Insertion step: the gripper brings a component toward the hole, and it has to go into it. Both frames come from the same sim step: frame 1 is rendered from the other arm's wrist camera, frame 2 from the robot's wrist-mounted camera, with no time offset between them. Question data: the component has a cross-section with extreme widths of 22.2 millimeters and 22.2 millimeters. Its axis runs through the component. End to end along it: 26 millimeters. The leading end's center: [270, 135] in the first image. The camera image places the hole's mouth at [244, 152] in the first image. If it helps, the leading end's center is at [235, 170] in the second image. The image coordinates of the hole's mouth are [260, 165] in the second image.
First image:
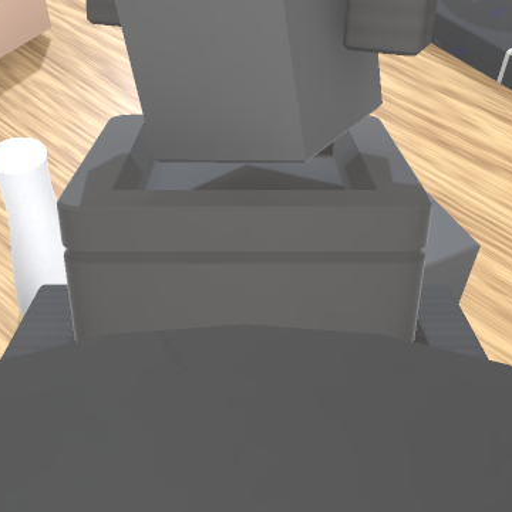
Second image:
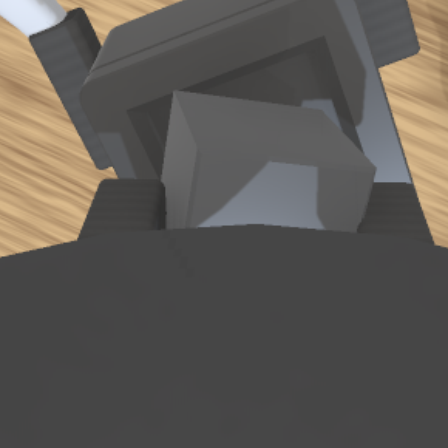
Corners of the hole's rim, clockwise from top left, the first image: [154, 126], [334, 126], [358, 184], [131, 184]
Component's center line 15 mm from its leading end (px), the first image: [251, 13]
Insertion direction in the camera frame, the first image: [0.00, 0.86, 0.51]
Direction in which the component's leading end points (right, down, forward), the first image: [0.18, 0.85, 0.50]
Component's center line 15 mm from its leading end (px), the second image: [255, 209]
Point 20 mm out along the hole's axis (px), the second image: [266, 226]
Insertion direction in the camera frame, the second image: [-0.04, -0.50, 0.87]
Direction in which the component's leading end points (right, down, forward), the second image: [-0.21, -0.43, 0.88]
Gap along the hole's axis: 2.8 mm
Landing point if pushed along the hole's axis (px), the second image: [235, 162]
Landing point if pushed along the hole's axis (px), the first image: [270, 155]
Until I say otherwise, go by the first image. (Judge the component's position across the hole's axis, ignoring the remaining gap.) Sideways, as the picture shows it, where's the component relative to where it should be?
Too far right
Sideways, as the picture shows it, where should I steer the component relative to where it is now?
Further left
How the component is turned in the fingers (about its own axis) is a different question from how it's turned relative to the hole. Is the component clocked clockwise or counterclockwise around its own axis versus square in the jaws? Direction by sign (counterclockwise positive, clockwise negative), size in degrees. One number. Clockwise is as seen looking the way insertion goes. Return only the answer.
-10
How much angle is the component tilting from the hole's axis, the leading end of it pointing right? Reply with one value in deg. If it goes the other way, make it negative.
10
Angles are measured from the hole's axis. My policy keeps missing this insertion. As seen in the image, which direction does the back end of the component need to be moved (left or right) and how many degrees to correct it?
Right, 10 degrees
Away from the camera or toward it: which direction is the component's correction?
Away from the camera.
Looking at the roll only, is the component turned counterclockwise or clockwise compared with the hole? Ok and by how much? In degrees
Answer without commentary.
Clockwise, 32°
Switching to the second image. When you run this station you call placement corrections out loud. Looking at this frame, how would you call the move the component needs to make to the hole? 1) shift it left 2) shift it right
2
